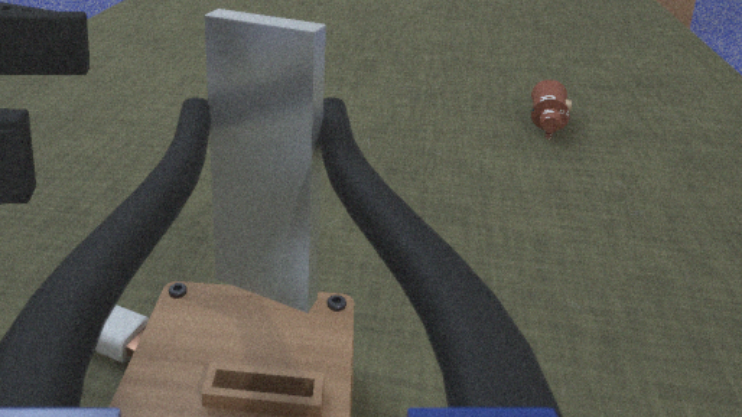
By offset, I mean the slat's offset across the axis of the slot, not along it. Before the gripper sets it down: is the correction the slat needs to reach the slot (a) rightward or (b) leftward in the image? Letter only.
b

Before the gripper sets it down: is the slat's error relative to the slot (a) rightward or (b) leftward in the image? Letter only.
a

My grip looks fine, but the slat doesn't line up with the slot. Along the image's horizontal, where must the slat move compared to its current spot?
To the left of it.

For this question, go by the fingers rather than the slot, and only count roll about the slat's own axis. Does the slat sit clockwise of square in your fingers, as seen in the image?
Yes

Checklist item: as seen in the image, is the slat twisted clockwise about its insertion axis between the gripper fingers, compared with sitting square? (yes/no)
Yes

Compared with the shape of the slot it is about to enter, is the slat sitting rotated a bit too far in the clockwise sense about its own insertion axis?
Yes

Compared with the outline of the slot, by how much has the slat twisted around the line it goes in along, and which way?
Clockwise, 19.7°.

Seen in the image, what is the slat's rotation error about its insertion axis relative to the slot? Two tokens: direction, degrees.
clockwise 19.7

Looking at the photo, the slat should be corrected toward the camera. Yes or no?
Yes

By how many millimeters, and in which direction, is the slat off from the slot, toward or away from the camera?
4 mm away from the camera

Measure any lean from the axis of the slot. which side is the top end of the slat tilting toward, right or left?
right
